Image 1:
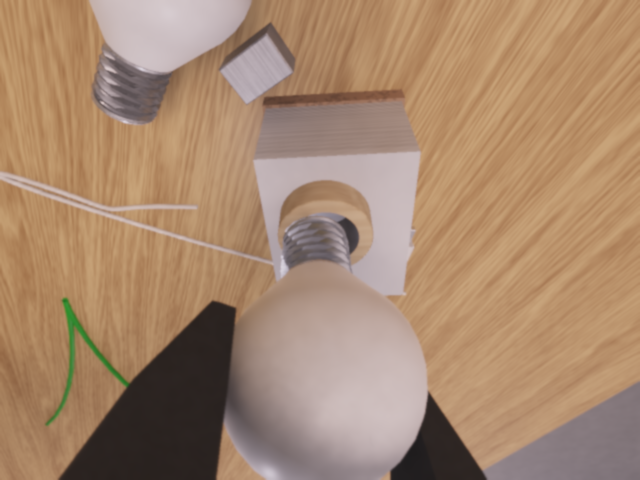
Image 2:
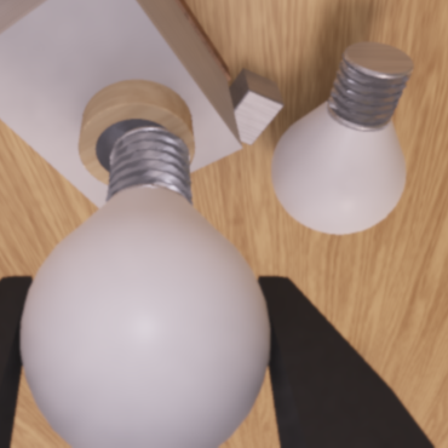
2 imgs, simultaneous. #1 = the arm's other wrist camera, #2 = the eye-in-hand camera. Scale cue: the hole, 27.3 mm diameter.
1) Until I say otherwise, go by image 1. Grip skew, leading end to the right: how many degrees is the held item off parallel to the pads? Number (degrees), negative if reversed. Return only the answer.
-2
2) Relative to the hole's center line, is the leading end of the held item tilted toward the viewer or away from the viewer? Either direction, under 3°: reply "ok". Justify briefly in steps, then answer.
If it were straight, the held item would be seen about 42° from end-on
It's seen about 41° from end-on
Its back end leans 42 - 41 = 1° toward the viewer, so its leading end points away from the viewer
Answer: ok
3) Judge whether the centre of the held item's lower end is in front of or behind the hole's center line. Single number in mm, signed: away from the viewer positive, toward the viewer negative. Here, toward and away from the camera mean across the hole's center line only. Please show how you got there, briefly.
Image 1: leading end at [314, 239], hole at [325, 239]
Image 2: leading end at [150, 154], hole at [136, 151]
Let g be the gap along the axis, d the offset away from image 1's camera, and s the offset to the right in image 1
s ≈ -4.3 mm
In image 1 it looks 0.2 mm out along the axis: 0.66 g + 0.75 d + 0.02 s = 0.2
In image 2 it looks 0.8 mm out along the axis: 0.66 g - 0.63 d + 0.41 s = 0.8
Solving: g = 2.3 mm, d = -1.6 mm
Answer: -1.6
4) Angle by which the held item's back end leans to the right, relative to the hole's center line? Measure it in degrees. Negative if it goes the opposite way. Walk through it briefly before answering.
Leading end at [314, 239]
50 mm back along its center line: [320, 347]
If it were straight, that would be at [313, 350]
The difference has a component of 7.7 px to the right
At about 3.32 px/mm, that's 7.7 / 3.32 = 2.3 mm
Its back end leans asin(2.3 / 50) = 3° that way, so its leading end points to the left
Answer: +3
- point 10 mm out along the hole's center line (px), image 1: [325, 256]
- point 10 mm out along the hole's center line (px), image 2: [136, 172]
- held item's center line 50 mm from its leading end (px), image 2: [146, 292]
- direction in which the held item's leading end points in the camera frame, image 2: [0.03, -0.70, 0.72]
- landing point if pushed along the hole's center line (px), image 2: [150, 149]
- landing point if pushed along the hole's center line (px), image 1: [314, 236]
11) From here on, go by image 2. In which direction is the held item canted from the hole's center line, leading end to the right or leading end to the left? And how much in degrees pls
right, 2°
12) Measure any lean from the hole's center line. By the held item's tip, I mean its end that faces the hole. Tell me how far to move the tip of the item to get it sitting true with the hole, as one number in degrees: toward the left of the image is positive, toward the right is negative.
2°
